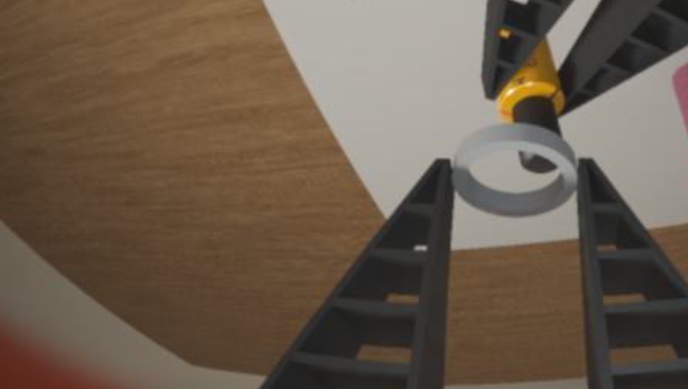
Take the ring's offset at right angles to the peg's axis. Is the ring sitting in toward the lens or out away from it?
in
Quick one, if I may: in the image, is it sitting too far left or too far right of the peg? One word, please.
left
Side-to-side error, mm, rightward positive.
-8.6 mm
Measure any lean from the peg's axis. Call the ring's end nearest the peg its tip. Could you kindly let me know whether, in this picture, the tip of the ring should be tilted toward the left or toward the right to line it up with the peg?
The tip should be tilted toward the left.
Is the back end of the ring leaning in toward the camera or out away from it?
toward
